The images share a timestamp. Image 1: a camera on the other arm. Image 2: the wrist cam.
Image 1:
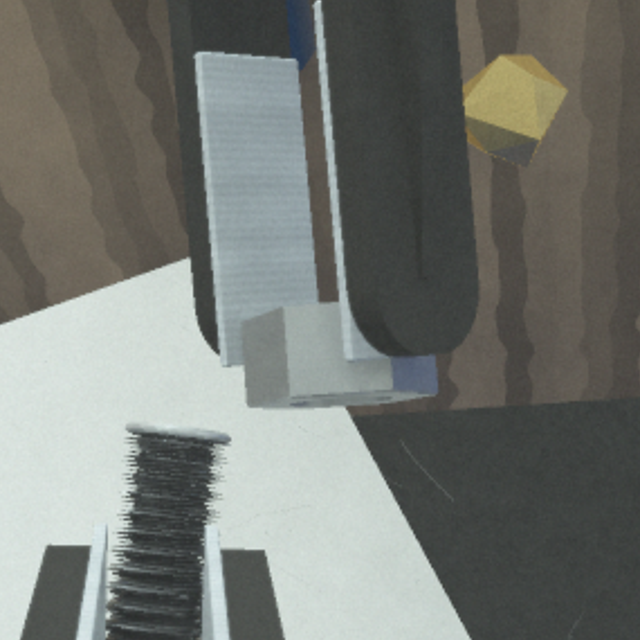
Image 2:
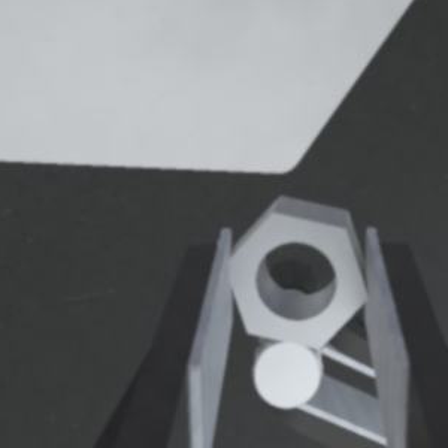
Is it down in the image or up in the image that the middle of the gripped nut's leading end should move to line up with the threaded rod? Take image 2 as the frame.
down
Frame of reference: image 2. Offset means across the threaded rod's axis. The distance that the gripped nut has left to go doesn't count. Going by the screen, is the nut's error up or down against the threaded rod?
The error is up on the screen.
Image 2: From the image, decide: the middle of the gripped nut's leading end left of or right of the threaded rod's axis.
right
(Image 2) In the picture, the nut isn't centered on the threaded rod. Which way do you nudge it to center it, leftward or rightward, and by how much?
Leftward, 2.5 mm
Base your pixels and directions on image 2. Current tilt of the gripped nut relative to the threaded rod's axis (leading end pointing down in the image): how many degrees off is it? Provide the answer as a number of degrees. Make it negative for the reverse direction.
-8.4
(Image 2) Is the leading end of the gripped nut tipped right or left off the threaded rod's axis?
right
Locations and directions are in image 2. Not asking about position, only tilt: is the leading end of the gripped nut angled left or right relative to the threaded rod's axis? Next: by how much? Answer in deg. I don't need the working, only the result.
5.5° right
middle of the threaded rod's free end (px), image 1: [178, 428]
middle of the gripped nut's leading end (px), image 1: [341, 401]
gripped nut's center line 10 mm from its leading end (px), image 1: [334, 316]
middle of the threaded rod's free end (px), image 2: [287, 374]
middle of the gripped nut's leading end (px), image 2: [302, 259]
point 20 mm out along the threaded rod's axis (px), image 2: [285, 421]
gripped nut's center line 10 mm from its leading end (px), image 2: [296, 281]
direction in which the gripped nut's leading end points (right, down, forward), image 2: [0.07, -0.11, 0.99]
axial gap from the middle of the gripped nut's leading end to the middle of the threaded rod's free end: 5.8 mm
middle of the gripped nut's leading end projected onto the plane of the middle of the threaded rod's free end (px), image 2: [302, 252]
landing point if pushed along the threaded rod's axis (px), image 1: [337, 451]
